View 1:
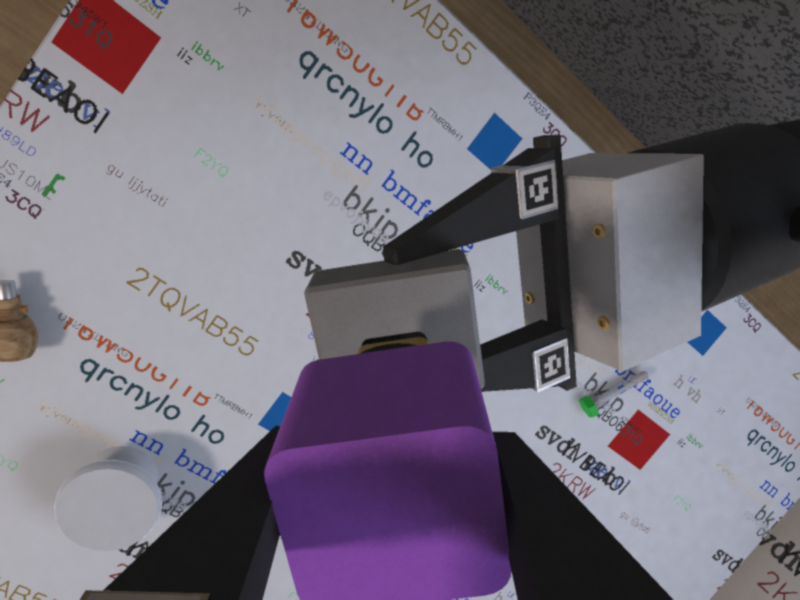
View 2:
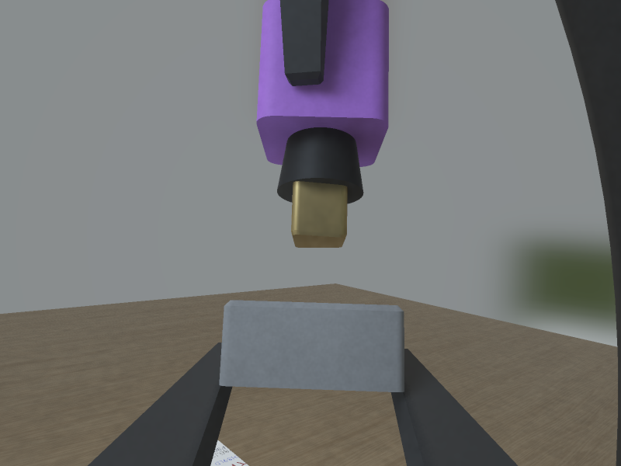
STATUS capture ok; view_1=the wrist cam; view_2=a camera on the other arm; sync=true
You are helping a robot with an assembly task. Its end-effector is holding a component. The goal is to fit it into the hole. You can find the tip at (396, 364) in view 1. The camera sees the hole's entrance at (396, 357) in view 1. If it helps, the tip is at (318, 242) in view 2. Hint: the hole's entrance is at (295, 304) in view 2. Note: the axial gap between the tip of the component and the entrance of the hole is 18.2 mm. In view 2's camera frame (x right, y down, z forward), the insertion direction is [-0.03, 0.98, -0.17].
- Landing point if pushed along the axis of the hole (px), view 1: (396, 339)
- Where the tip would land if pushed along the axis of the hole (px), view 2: (316, 305)
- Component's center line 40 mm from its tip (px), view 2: (322, 114)
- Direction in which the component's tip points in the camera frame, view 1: [0.01, -0.34, 0.94]
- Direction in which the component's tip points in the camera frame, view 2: [-0.03, 0.98, -0.17]
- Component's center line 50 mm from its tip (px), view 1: (393, 473)
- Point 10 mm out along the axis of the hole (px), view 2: (296, 270)

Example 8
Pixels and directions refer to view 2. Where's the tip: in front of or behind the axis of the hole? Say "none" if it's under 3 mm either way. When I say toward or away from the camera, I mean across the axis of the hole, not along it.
none

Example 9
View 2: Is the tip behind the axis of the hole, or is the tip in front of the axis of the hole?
In front

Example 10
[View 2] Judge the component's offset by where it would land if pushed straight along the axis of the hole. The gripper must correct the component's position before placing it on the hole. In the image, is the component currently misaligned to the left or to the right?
To the right

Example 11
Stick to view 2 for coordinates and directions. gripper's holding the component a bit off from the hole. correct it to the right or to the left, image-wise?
to the left
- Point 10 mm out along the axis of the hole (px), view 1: (396, 371)
